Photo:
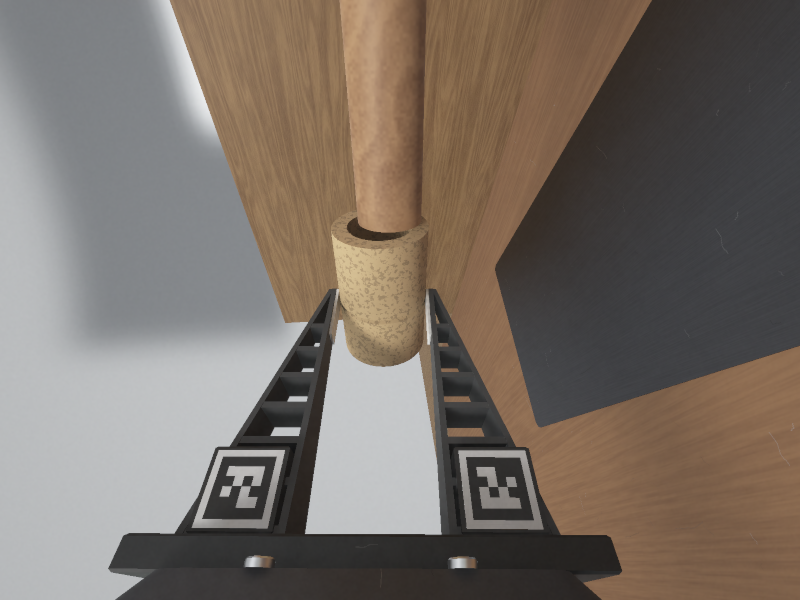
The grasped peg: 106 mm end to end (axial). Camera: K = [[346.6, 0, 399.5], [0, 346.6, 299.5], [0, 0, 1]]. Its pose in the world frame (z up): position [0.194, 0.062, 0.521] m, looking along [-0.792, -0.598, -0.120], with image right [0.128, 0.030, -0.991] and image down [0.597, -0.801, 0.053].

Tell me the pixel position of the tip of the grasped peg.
(389, 220)
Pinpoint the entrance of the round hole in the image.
(380, 225)
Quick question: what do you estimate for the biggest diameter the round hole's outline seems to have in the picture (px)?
66
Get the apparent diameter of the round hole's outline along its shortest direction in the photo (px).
28
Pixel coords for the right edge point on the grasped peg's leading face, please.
(421, 219)
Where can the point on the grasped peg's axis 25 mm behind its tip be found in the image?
(387, 134)
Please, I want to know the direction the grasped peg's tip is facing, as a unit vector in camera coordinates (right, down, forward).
[0.01, 0.83, 0.56]
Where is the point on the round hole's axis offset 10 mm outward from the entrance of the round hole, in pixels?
(378, 194)
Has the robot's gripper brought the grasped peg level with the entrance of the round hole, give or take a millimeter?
yes
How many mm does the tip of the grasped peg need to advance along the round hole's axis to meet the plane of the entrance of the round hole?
1 mm
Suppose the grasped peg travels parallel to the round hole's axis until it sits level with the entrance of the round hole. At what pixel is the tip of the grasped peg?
(389, 222)
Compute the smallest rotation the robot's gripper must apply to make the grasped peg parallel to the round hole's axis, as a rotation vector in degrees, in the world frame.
[0, 0, -3]
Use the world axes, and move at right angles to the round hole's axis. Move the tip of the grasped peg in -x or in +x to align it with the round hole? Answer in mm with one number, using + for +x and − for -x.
+2
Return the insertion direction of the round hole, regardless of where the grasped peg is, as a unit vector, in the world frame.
[0.00, -1.00, -0.04]
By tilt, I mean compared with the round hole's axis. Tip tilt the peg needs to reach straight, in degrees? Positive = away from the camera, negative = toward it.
+3°
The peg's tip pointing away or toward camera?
toward
